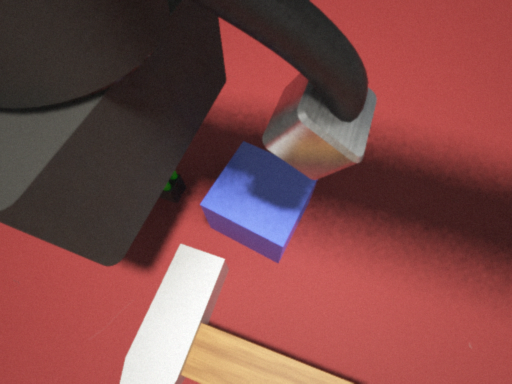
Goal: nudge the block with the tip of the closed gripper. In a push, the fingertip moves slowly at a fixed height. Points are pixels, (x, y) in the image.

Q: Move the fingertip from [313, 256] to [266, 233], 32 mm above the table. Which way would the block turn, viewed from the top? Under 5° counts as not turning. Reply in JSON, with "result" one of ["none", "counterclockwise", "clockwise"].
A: {"result": "clockwise"}
